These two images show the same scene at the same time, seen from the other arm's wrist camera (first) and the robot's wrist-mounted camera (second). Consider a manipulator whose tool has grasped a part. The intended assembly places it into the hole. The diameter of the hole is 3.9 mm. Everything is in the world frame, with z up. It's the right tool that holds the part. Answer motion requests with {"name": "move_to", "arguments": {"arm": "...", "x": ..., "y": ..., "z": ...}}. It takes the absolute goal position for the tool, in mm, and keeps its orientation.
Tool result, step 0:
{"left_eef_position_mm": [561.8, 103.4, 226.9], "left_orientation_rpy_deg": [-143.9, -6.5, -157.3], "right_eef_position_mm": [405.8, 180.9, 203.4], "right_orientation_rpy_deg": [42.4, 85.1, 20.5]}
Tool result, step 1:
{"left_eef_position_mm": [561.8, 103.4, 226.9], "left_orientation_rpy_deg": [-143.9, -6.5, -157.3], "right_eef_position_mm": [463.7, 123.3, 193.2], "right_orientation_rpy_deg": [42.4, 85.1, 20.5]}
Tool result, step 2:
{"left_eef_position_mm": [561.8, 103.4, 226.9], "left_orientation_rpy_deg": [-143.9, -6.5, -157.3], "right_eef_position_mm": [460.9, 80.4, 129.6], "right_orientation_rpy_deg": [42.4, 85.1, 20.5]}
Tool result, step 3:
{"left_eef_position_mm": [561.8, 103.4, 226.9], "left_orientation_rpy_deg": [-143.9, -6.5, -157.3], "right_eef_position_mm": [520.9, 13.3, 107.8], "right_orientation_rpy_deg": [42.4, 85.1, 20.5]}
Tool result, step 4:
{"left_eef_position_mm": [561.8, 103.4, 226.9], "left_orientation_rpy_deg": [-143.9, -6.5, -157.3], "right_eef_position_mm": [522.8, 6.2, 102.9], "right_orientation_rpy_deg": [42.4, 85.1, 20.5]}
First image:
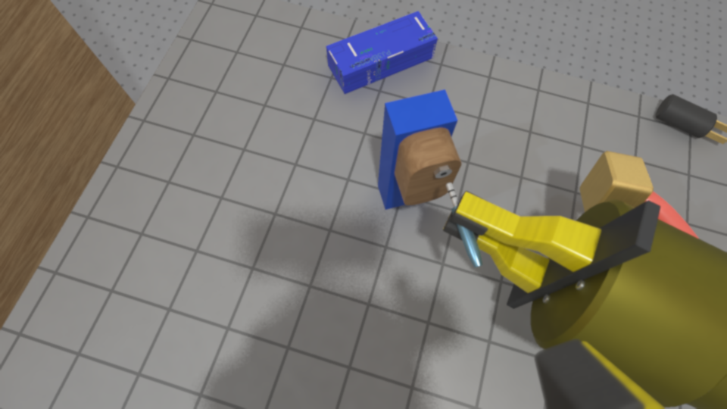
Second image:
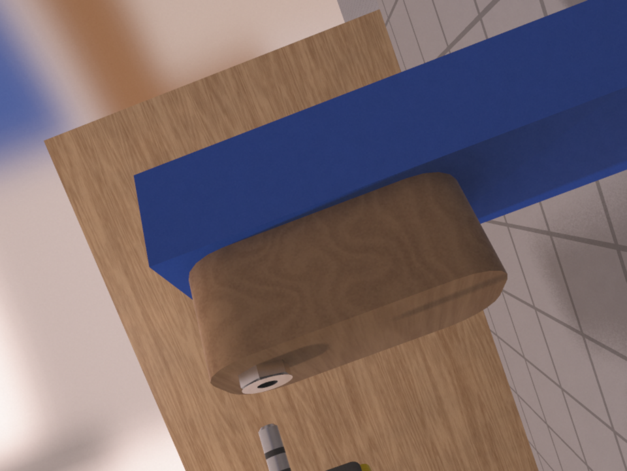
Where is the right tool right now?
[522.8, 6.2, 102.9]
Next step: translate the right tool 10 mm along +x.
{"name": "move_to", "arguments": {"arm": "right", "x": 532.8, "y": 6.2, "z": 102.9}}
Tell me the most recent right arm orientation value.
[42.4, 85.1, 20.5]
